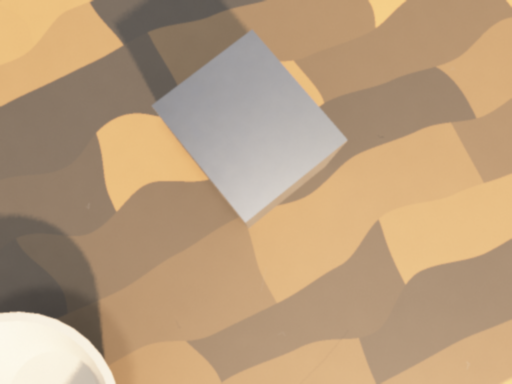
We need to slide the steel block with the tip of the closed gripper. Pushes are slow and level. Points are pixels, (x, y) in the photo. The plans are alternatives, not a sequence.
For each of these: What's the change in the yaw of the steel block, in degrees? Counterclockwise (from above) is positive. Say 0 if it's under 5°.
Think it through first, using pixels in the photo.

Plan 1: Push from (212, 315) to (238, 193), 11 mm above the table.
Center of mass: (250, 140)
Looking along the push, its line passes 1 mm left of the center of mass.
The fingertip meets that side 39° from head-on, so it slides along it, and the force ends up right of the center of mass.
That turns it counterclockwise.
Answer: 15

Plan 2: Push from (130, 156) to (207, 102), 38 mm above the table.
Center of mass: (250, 140)
Looking along the push, its line passes 23 mm left of the center of mass.
Pushing on the left turns it clockwise.
Answer: -34
